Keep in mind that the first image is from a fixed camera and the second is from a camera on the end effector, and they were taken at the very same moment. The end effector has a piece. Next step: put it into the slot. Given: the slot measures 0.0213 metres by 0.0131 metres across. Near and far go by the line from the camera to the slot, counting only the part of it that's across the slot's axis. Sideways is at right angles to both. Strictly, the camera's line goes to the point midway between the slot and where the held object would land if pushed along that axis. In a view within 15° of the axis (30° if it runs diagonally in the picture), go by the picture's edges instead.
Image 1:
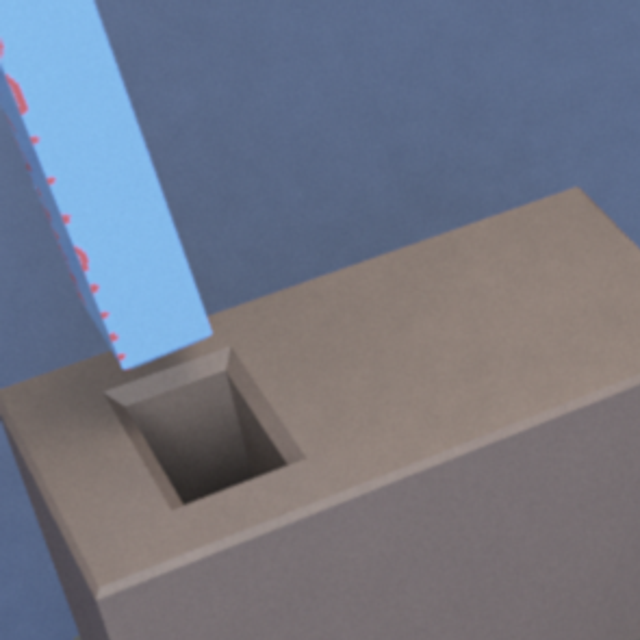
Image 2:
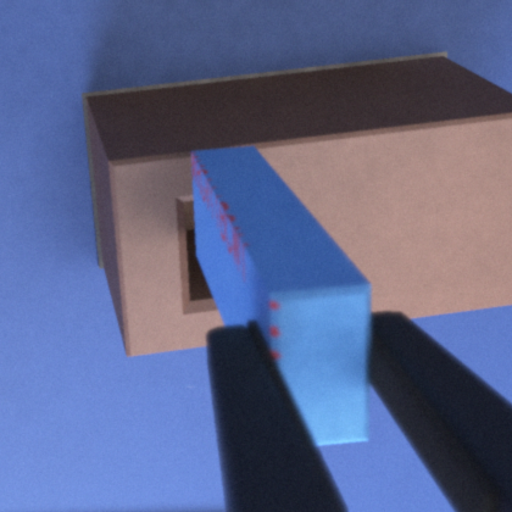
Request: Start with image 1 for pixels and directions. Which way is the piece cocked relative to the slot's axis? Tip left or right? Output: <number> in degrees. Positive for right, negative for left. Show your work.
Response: Tip at (146, 320)
30 mm back along its center line: (62, 100)
If it were straight, that would be at (85, 106)
The difference has a component of 21.2 px left
At about 9.26 px/mm, that's 21.2 / 9.26 = 2.3 mm
Its tail end leans asin(2.3 / 30) = 4° that way, so its tip points right
Answer: 4
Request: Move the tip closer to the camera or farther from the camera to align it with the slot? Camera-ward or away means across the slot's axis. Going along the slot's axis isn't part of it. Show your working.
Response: Image 1: tip at (146, 320), slot at (202, 424)
Image 2: tip at (224, 200), slot at (221, 252)
Let g be the gap along the axis, d the offset away from image 1's camera, and s the offset to the right in image 1
s ≈ -3.1 mm
In image 1 it looks 13.9 mm out along the axis: 0.78 g + 0.63 d + 0.01 s = 13.9
In image 2 it looks -8.1 mm out along the axis: 0.45 g - 0.74 d + 0.49 s = -8.1
Solving: g = 7.2 mm, d = 13.2 mm
Answer: closer
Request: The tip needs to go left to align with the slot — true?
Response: no
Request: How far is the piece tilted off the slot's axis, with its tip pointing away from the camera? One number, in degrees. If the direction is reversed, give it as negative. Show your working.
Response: Tip at (146, 320)
30 mm back along its center line: (62, 100)
If it were straight, that would be at (85, 106)
The difference has a component of 12.4 px farther from the camera
At about 4.59 px/mm, that's 12.4 / 4.59 = 2.7 mm
Its tail end leans asin(2.7 / 30) = 5° that way, so its tip points closer to the camera
Answer: -5
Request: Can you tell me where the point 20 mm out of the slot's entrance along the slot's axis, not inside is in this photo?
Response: (166, 291)
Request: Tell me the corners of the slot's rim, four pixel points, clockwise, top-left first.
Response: (121, 395), (222, 358), (286, 455), (181, 495)
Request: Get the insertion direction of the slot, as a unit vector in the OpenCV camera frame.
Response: [0.03, 0.72, 0.69]
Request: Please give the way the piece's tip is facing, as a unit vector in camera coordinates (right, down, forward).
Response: [0.13, 0.75, 0.65]
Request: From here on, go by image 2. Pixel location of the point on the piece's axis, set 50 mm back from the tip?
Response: (281, 299)
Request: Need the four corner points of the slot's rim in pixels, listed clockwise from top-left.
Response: (185, 205), (253, 196), (256, 296), (191, 305)
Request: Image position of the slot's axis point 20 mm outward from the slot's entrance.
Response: (246, 298)
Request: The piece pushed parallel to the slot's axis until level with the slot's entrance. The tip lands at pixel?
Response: (215, 186)
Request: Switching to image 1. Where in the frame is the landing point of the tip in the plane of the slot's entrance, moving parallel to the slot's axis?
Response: (159, 366)
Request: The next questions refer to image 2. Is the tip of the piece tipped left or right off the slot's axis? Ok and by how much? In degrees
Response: right, 1°
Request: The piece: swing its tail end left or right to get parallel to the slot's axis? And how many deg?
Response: right, 1°
